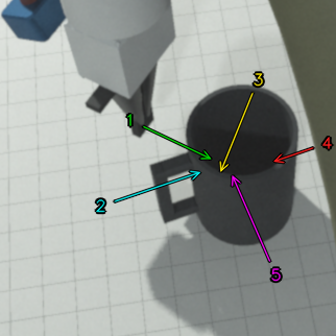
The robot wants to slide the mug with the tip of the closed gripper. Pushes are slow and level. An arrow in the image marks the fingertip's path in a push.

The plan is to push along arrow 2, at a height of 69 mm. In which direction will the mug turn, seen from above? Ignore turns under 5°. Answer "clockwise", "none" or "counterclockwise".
none
